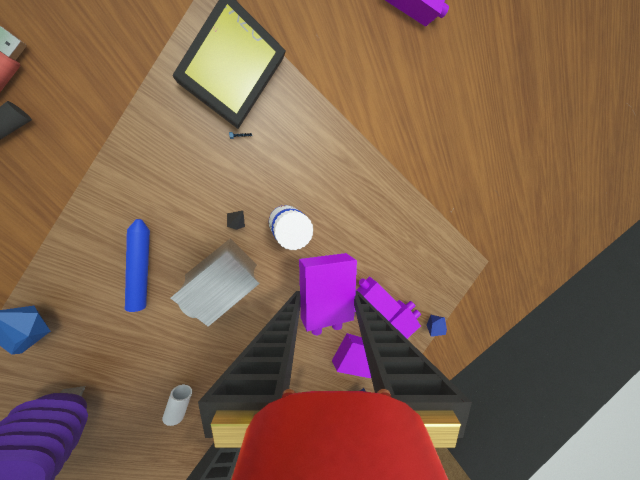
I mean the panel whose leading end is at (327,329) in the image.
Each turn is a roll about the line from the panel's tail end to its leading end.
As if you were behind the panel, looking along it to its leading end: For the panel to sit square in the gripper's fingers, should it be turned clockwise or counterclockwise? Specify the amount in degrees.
clockwise, 20°
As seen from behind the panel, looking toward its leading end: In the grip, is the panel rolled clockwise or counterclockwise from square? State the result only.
counterclockwise
